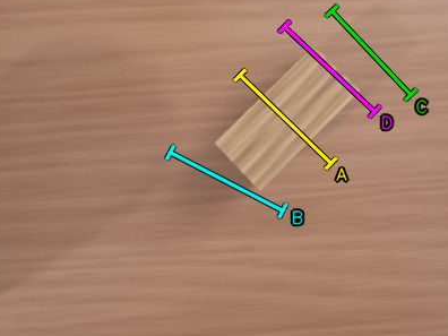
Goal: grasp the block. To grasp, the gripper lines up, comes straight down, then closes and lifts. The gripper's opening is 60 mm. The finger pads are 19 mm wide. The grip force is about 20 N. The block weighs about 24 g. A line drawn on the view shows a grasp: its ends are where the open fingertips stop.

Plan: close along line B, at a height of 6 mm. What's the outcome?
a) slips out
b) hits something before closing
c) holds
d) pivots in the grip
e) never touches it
a
